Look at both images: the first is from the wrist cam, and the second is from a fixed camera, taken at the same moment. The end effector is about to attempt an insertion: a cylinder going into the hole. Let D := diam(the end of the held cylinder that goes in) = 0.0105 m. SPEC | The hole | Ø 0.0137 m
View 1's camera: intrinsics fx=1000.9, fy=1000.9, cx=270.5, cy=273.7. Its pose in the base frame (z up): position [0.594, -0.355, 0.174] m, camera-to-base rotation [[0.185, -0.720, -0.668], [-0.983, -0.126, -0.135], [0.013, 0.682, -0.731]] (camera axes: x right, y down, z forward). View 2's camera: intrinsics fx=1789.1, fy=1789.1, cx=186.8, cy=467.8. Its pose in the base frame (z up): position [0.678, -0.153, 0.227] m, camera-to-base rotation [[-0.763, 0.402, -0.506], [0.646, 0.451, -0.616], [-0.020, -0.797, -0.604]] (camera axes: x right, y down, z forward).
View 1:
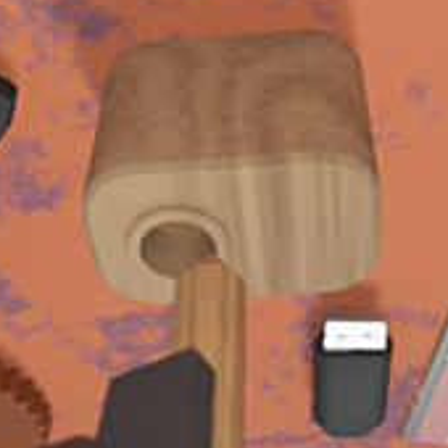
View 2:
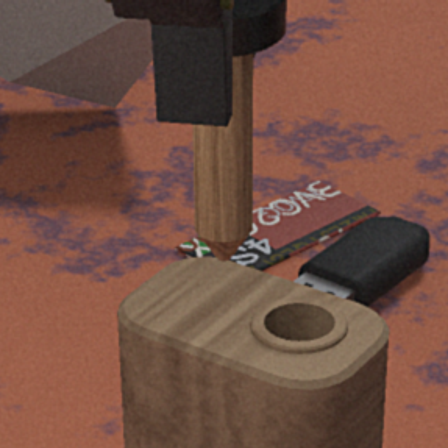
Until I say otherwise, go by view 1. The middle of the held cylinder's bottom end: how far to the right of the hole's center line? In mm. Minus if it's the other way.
+5.6

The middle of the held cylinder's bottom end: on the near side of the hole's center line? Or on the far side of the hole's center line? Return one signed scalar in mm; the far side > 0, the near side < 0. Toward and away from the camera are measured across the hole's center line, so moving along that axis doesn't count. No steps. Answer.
-14.8

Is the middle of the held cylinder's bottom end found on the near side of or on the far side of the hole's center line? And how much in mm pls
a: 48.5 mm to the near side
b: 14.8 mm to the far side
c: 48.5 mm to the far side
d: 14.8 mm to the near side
d
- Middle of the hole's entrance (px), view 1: (178, 250)
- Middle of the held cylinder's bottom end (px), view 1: (212, 260)
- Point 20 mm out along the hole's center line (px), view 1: (171, 333)
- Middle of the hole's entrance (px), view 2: (299, 321)
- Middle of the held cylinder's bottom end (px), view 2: (224, 257)
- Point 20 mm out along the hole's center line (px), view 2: (301, 230)
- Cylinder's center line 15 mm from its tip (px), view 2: (223, 184)
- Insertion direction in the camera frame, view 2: [0.02, 0.80, 0.60]
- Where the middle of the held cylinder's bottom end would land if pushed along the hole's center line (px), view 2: (224, 342)
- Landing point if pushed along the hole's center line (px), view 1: (215, 186)
